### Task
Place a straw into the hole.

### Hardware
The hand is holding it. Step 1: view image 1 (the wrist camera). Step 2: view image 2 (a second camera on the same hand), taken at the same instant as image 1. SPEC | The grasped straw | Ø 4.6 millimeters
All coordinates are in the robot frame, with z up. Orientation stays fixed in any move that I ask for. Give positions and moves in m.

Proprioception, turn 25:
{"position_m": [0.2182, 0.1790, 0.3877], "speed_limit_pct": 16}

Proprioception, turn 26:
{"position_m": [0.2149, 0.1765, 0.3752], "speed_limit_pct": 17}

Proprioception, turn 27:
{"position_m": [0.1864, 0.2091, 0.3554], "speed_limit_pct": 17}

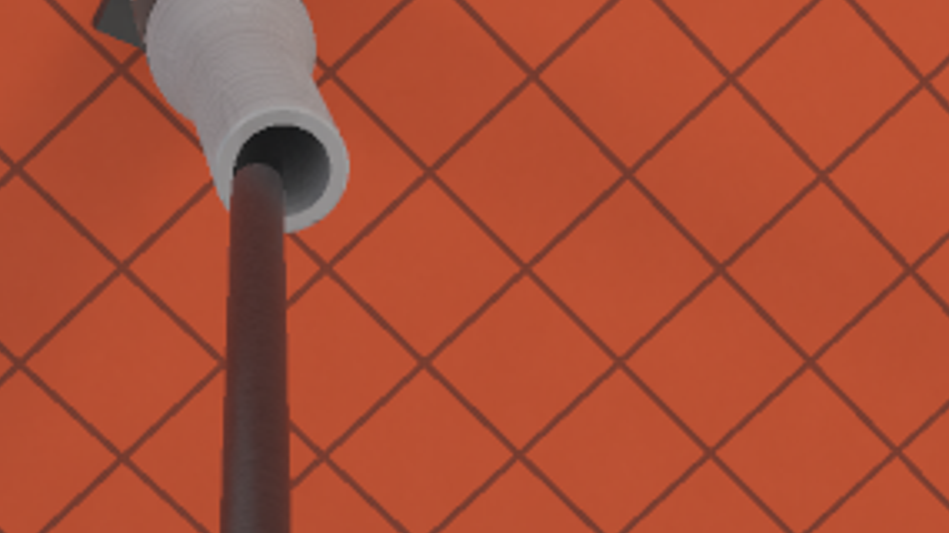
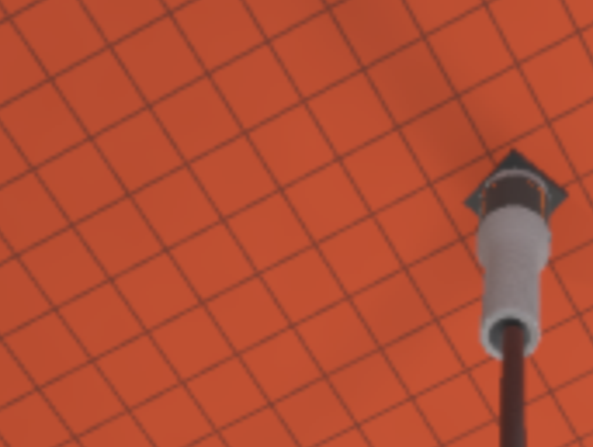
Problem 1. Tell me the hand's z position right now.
0.3554
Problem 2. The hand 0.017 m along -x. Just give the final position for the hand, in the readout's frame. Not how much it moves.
[0.1694, 0.2091, 0.3554]
